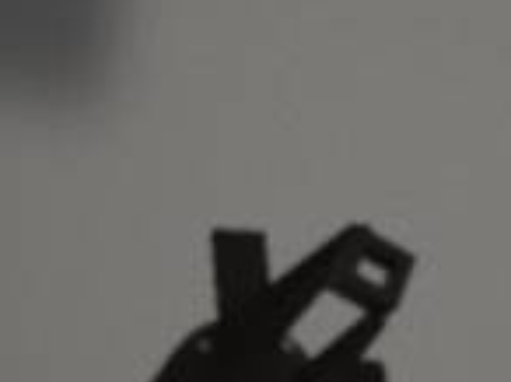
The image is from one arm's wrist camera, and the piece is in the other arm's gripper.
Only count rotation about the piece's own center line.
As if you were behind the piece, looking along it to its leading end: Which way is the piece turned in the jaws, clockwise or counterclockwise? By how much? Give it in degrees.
29° counterclockwise
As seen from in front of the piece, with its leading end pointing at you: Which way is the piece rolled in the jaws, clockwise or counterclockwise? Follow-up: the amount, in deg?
29° clockwise
